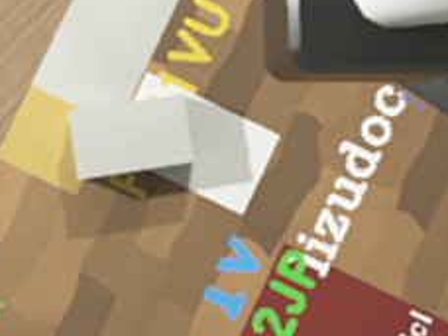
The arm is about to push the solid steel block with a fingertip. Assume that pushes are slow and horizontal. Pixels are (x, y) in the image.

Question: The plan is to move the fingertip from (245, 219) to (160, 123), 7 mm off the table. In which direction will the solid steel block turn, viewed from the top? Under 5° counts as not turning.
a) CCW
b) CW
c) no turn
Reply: a
